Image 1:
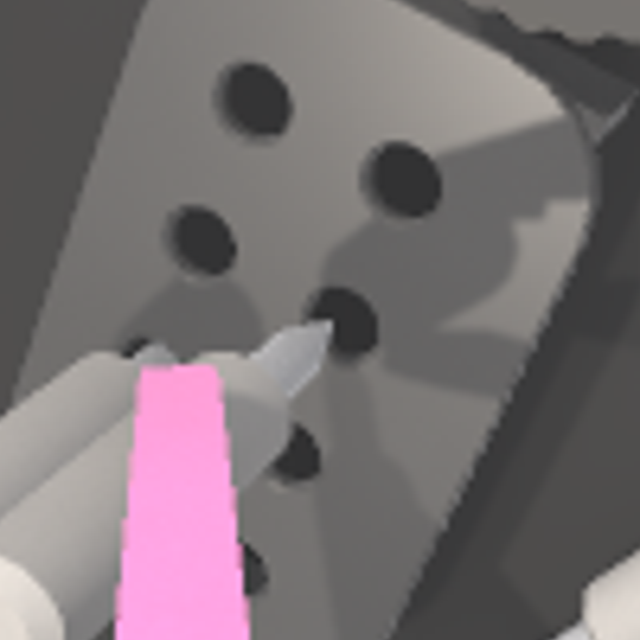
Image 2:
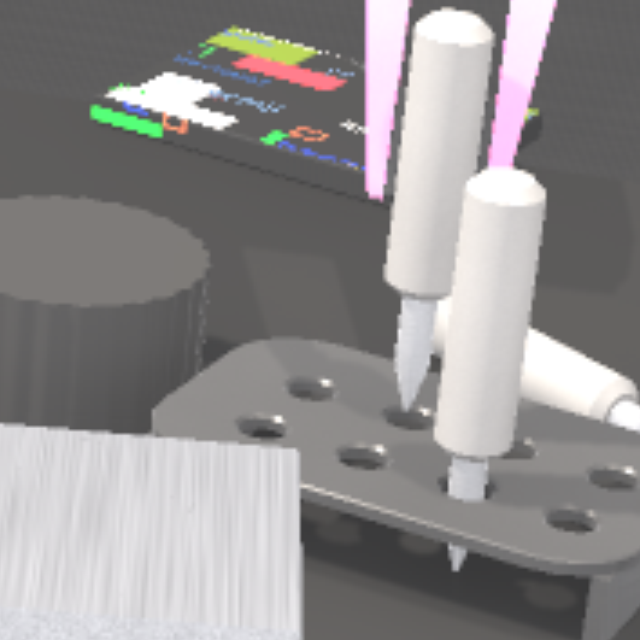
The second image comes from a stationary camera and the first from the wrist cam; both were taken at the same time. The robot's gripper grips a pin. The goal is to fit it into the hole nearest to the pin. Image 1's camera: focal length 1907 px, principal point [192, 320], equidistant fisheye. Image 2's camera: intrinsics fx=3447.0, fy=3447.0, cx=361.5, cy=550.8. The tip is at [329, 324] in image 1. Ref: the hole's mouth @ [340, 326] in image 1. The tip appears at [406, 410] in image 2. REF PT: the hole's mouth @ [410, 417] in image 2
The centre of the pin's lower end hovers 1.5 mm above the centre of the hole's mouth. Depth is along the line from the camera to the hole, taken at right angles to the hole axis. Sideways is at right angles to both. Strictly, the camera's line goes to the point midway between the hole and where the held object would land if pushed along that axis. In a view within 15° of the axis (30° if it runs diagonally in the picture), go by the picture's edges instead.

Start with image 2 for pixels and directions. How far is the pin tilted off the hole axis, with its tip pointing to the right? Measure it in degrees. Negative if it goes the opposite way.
0
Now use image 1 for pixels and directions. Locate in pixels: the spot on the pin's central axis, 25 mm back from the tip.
[226, 417]
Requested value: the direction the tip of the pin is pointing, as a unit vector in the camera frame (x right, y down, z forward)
[0.46, -0.36, 0.81]
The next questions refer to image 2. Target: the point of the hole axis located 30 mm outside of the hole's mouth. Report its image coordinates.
[430, 250]
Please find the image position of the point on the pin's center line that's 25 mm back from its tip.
[423, 271]
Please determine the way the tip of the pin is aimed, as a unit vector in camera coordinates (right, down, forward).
[-0.11, 0.88, 0.46]
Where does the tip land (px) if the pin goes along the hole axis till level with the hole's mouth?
[405, 418]
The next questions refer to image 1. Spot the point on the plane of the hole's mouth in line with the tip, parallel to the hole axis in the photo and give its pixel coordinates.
[335, 318]
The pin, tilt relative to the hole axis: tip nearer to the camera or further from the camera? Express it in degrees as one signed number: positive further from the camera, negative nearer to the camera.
0
